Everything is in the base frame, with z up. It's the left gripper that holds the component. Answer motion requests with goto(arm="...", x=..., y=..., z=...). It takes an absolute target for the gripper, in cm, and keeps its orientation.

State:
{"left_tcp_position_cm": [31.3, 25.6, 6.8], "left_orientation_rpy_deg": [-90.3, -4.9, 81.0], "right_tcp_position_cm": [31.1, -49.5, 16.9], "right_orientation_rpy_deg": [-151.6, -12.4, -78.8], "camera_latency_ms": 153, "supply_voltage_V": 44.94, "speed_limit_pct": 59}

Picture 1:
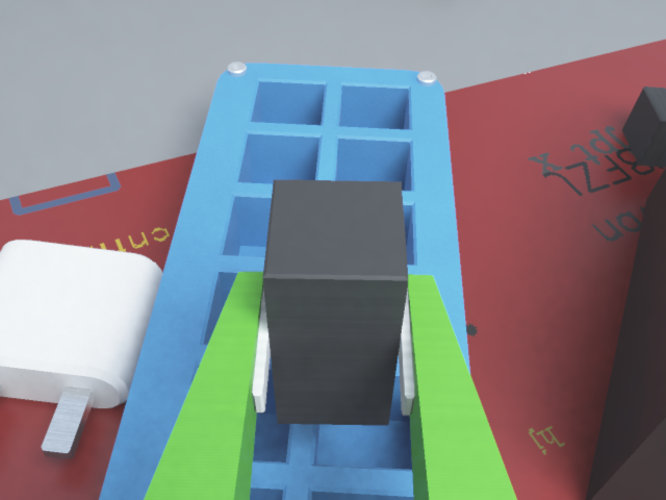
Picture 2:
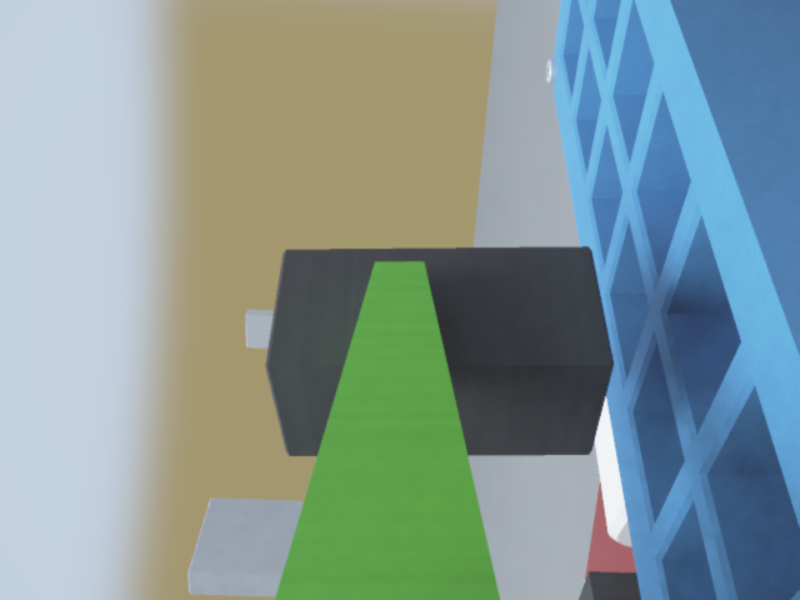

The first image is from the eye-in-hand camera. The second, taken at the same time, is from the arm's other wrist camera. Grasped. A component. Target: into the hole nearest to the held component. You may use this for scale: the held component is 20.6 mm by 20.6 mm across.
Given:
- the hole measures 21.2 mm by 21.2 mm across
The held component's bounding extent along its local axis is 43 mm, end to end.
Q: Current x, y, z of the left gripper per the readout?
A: [31.3, 25.6, 6.8]

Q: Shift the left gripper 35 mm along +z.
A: goto(arm="left", x=31.3, y=25.6, z=10.3)
